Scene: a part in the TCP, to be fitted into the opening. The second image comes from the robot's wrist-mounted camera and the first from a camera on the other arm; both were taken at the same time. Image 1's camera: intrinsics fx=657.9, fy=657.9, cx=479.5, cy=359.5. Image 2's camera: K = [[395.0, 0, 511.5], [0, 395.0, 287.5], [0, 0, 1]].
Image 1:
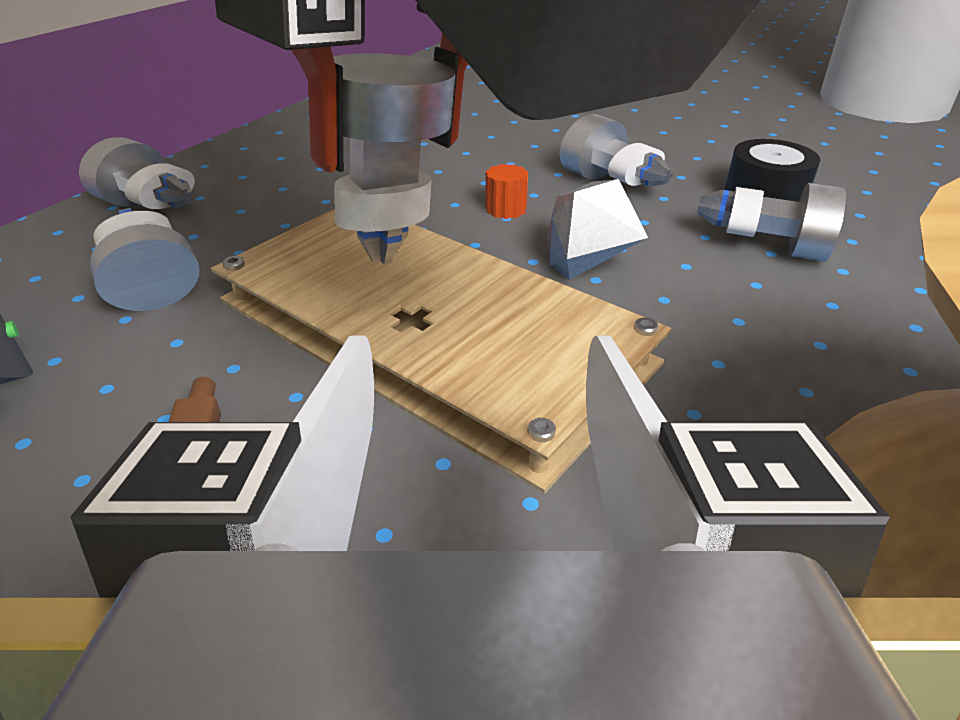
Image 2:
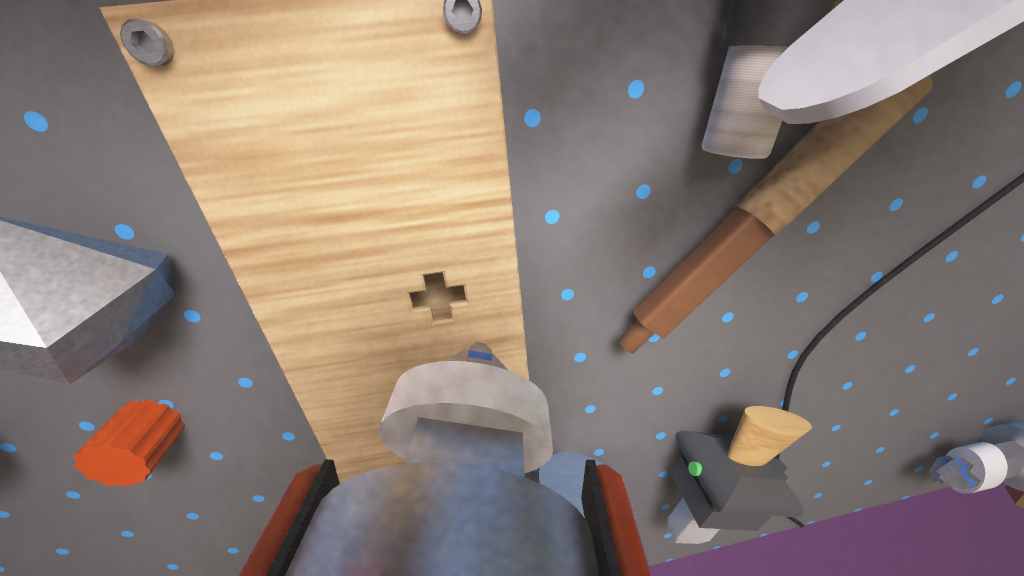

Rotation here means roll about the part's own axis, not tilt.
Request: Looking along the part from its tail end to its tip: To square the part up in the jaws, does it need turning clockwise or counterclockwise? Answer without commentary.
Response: Counterclockwise
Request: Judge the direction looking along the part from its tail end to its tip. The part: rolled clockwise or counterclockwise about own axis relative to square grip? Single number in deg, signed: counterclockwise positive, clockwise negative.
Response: -11
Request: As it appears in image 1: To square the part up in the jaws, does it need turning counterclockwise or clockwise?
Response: Counterclockwise
